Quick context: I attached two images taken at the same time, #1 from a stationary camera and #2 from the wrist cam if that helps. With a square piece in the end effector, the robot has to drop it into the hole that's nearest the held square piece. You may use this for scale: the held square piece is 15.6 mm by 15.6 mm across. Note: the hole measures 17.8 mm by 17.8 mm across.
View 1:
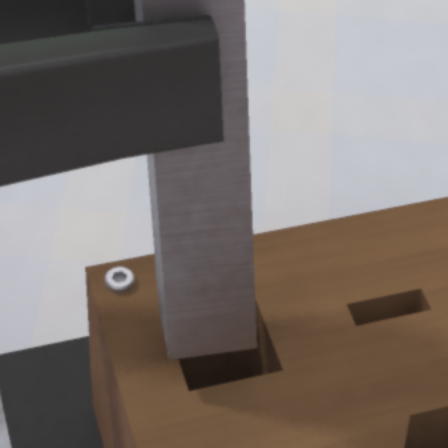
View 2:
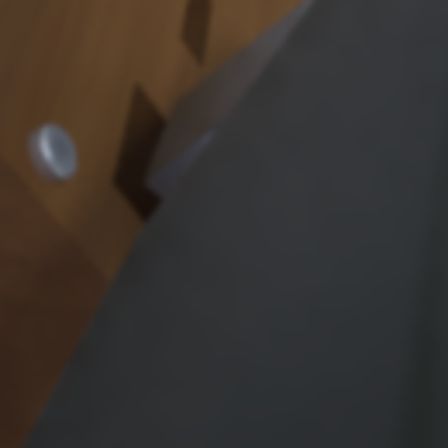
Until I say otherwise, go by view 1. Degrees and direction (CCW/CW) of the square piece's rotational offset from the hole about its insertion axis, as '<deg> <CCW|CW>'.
7 CW

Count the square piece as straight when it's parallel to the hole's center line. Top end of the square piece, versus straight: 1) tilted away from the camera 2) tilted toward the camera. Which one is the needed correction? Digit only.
2

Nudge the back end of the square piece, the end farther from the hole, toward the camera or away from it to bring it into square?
Toward the camera

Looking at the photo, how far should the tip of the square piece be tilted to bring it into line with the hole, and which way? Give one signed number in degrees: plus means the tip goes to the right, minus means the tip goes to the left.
-5°

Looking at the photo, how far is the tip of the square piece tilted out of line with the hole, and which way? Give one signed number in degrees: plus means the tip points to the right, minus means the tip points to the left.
5°

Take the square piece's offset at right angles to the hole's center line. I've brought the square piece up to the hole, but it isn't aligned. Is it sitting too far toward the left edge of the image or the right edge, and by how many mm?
The left edge, 3.0 mm

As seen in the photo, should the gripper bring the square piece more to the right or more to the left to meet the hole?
It should bring it more to the right.

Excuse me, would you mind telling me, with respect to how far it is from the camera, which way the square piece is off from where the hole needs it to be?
Too near the camera

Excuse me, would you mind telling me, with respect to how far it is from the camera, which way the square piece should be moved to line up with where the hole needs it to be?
Farther from the camera
